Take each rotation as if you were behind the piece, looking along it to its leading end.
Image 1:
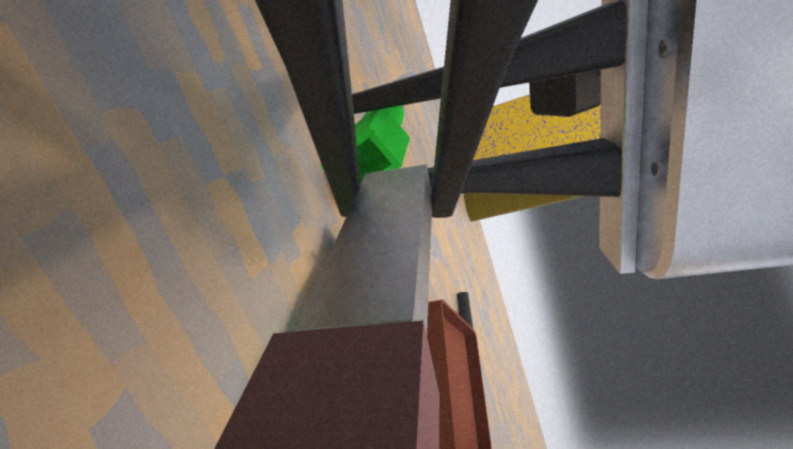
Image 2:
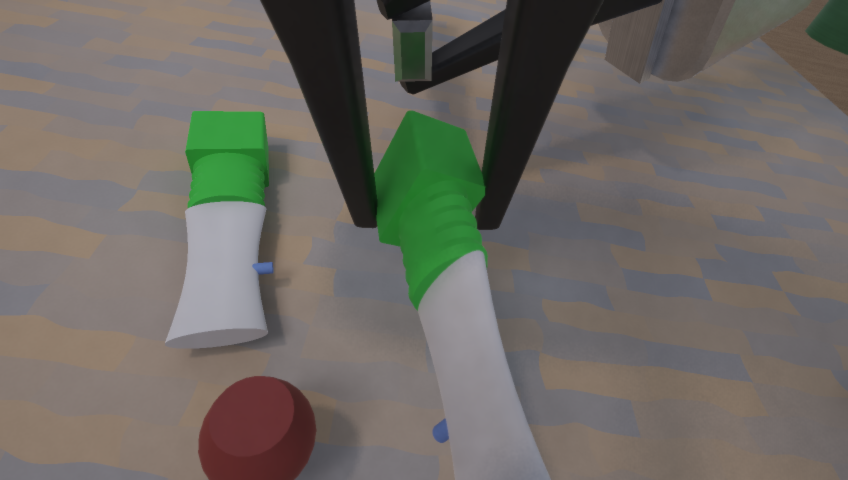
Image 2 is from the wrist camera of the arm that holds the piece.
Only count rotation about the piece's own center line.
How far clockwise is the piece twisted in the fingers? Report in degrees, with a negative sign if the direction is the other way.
+27
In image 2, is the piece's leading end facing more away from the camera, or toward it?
away
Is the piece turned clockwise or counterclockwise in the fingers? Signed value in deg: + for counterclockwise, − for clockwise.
-27
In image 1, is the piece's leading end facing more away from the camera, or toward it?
toward
